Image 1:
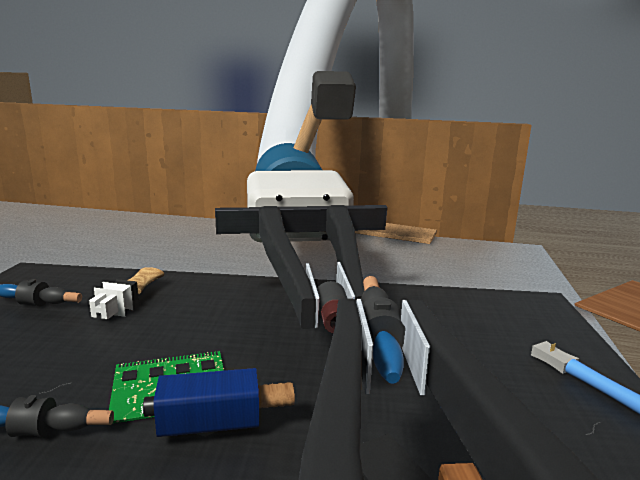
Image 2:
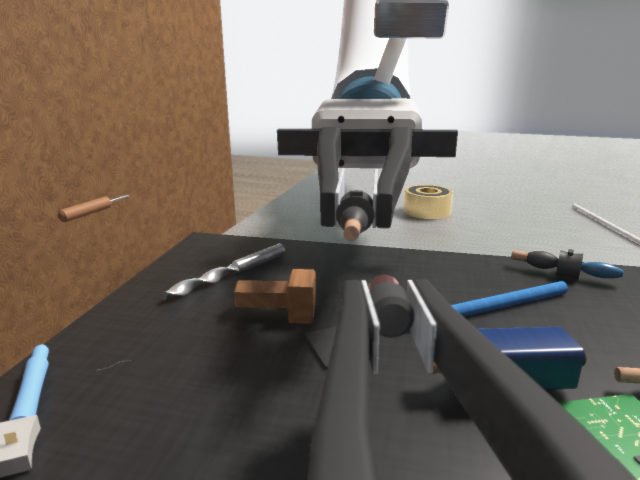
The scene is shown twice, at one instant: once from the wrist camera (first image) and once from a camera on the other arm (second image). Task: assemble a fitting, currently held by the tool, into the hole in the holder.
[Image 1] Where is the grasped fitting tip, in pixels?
(370, 282)
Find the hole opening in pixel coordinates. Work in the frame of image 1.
(337, 322)
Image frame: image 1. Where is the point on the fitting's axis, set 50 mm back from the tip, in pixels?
(385, 347)
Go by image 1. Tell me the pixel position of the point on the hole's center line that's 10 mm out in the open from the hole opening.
(341, 334)
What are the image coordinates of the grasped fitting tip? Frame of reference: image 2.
(351, 233)
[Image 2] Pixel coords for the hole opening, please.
(383, 289)
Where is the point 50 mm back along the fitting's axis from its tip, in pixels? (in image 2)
(357, 204)
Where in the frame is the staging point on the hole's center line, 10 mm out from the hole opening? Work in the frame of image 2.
(380, 280)
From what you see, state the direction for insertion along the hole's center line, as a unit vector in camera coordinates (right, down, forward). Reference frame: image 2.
[-0.01, 0.28, -0.96]
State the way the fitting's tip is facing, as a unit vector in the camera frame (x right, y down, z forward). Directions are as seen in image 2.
[-0.12, 0.30, -0.95]
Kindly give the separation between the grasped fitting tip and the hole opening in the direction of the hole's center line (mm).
3.0 mm
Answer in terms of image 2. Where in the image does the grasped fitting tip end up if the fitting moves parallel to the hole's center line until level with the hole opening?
(351, 235)
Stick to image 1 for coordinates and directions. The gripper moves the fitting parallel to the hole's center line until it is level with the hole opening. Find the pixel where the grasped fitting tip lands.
(368, 279)
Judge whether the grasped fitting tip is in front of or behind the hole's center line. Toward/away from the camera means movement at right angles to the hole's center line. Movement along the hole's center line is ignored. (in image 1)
In front
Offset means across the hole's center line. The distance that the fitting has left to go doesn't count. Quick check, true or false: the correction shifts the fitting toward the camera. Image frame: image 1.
False
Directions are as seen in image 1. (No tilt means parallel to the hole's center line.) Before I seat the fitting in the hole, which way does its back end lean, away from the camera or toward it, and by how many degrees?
Toward the camera, by 3 degrees.
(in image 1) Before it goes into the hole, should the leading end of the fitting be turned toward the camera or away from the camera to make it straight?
toward
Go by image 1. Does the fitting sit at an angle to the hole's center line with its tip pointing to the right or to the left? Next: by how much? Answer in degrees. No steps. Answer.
Right, 6°
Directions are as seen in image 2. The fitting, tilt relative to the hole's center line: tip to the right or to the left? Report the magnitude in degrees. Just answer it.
Left, 6°
